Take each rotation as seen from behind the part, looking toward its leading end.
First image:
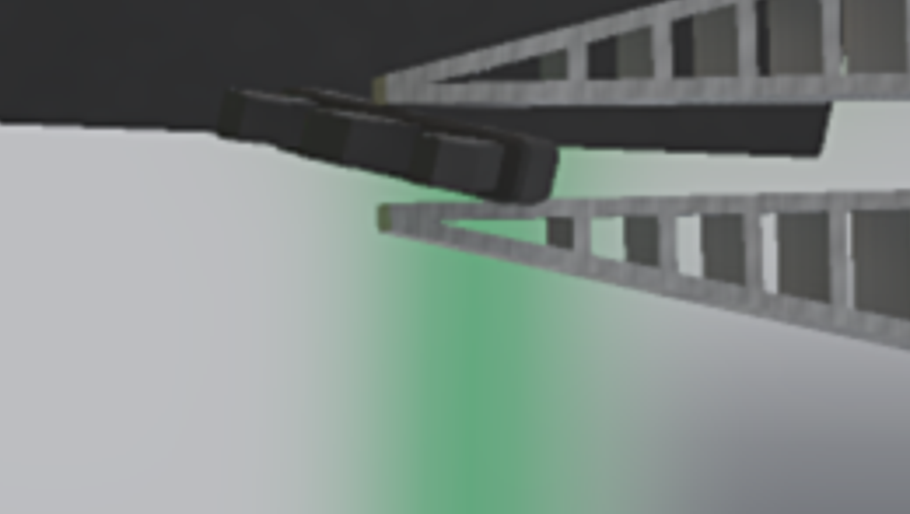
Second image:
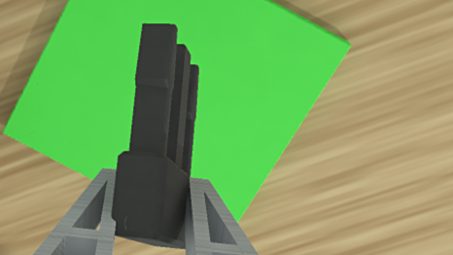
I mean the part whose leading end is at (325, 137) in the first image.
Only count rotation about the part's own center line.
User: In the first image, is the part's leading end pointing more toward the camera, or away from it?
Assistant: toward

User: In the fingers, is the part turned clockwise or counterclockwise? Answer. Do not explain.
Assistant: counterclockwise
